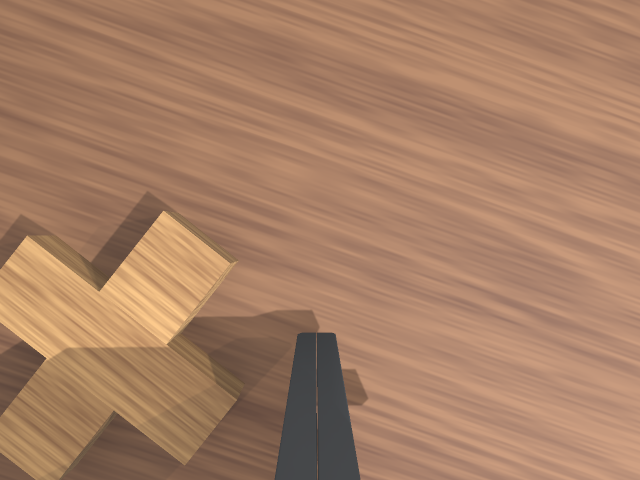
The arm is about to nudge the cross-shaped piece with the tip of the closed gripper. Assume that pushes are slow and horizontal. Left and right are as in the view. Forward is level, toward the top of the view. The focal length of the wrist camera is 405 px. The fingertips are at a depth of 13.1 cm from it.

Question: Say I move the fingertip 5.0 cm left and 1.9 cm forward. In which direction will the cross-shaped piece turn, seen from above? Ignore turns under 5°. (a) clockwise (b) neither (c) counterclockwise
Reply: c

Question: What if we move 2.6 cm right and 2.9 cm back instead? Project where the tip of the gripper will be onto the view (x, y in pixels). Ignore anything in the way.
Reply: (397, 424)

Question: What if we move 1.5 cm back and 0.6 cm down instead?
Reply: (316, 377)

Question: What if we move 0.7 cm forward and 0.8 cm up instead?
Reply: (316, 319)

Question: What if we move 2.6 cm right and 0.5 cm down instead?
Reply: (393, 332)

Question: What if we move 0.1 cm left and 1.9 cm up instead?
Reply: (312, 353)

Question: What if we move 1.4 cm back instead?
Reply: (317, 378)
